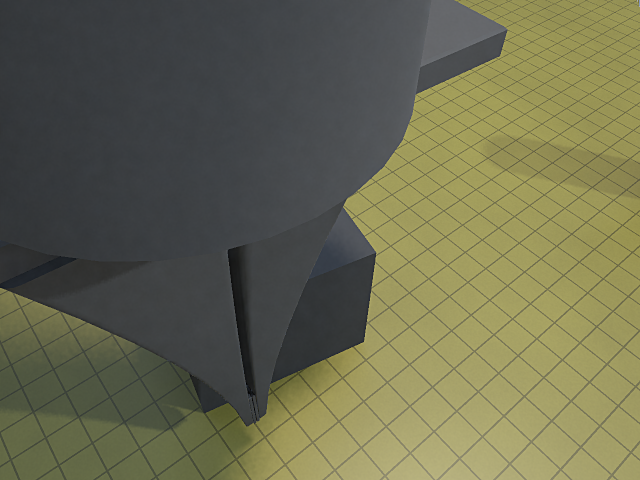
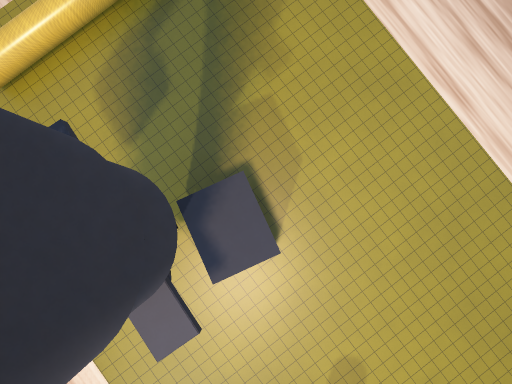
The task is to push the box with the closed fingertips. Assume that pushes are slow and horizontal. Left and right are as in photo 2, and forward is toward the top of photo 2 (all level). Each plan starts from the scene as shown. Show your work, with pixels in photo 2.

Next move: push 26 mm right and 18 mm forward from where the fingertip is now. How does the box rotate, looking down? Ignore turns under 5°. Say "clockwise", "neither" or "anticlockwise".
Center of mass: (231, 225)
Path: (174, 226) to (207, 203)
Looking along the push, its line passes 25 mm left of the center of mass.
Pushing on the left turns it clockwise.
Answer: clockwise

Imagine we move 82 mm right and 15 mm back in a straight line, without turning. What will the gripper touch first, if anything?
Path of the gripper's tip: (174, 226) to (279, 245)
Height above the table: 20 mm to 20 mm
After 13 mm, a finger hits the box at (192, 239).
Answer: The box

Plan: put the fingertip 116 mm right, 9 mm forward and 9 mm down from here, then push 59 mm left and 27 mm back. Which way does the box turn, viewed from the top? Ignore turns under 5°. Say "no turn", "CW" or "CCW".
Center of mass: (231, 225)
Path: (322, 214) to (248, 248)
Looking along the push, its line passes 23 mm left of the center of mass.
Pushing on the left turns it clockwise.
Answer: CW

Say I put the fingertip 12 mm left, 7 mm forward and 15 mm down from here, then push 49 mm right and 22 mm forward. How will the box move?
Center of mass: (231, 225)
Path: (164, 216) to (223, 189)
Looking along the push, its line passes 29 mm left of the center of mass.
Pushing on the left turns it clockwise.
Answer: It slides, and turns clockwise by about 40° (seen from above).

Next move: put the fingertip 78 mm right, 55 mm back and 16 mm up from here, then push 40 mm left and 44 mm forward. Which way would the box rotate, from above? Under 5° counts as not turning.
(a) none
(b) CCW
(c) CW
Center of mass: (231, 225)
Path: (277, 305) to (221, 242)
Looking along the push, its line passes 13 mm left of the center of mass.
Pushing on the left turns it clockwise.
Answer: c
